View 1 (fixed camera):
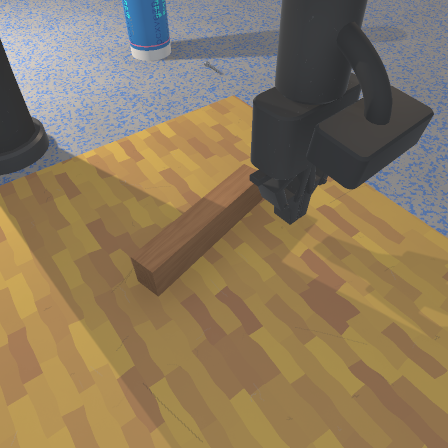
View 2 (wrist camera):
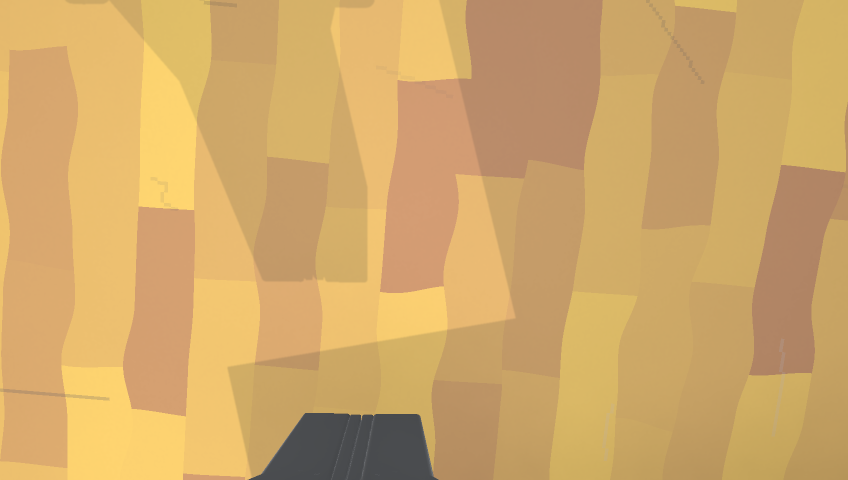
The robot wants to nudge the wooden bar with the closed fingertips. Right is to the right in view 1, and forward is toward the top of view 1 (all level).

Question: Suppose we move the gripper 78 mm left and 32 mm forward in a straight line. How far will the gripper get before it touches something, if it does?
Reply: About 29 mm
